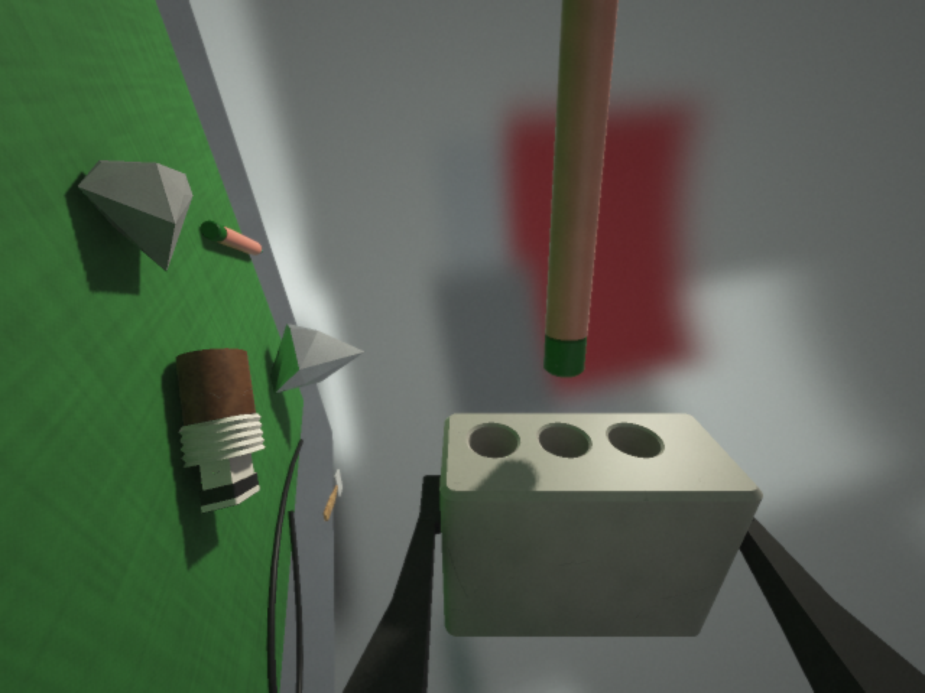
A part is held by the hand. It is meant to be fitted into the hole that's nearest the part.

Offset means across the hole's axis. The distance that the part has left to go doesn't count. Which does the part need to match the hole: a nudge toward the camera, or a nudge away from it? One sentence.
It needs a nudge toward the camera.
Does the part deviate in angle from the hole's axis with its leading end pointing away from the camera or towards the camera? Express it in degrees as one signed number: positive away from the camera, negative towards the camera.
-4
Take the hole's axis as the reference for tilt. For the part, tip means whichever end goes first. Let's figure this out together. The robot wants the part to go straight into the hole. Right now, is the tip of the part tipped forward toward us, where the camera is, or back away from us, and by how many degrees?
Forward toward us, 4 degrees.
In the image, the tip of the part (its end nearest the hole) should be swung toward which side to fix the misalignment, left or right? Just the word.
left
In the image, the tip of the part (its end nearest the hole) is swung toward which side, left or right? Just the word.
right
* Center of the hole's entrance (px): [563, 439]
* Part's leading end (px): [563, 370]
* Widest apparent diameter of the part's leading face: 34 px
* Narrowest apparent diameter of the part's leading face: 13 px
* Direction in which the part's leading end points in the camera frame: [0.03, 0.93, 0.36]
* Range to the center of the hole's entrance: 12.6 cm
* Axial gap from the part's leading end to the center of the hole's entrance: 20.3 mm
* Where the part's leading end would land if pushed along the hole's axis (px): [556, 424]
